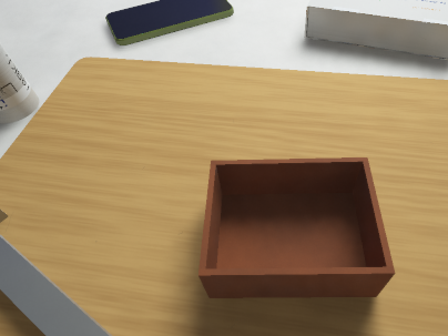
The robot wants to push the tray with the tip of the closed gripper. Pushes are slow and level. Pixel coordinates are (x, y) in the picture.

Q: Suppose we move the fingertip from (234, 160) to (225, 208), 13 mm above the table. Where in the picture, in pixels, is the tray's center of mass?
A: (290, 229)

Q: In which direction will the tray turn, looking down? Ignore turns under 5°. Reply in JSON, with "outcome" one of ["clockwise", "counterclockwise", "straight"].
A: {"outcome": "counterclockwise"}
